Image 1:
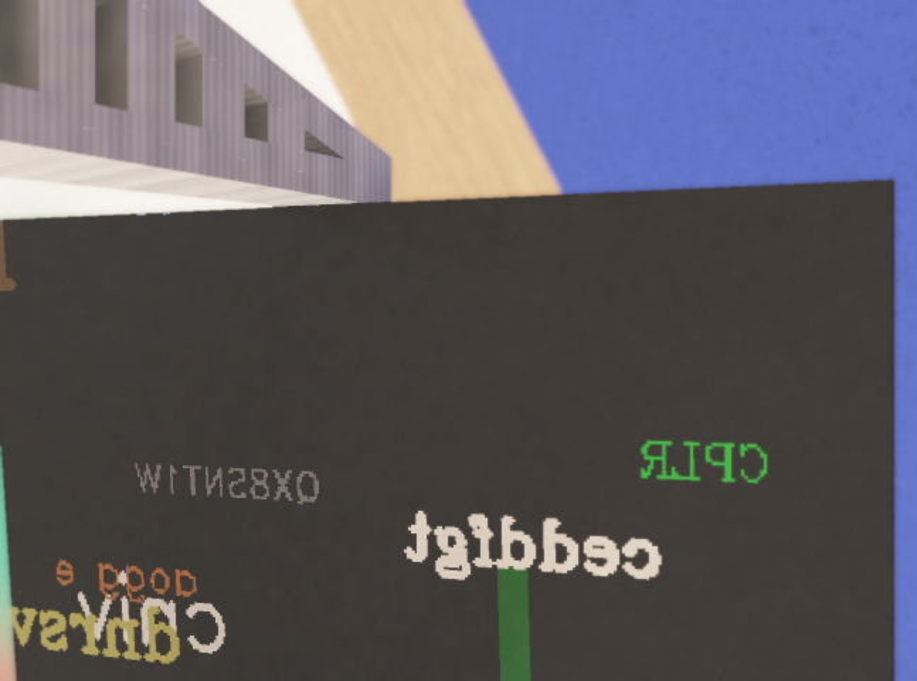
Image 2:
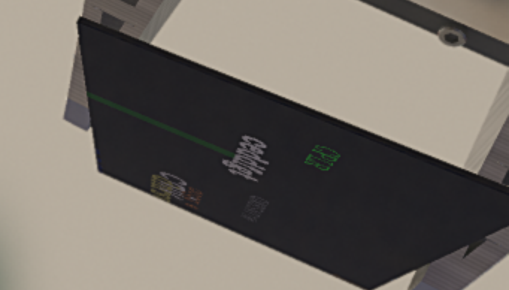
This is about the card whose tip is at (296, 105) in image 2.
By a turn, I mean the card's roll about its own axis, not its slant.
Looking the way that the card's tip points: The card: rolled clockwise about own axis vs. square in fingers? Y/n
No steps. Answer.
yes
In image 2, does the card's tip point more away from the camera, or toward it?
toward
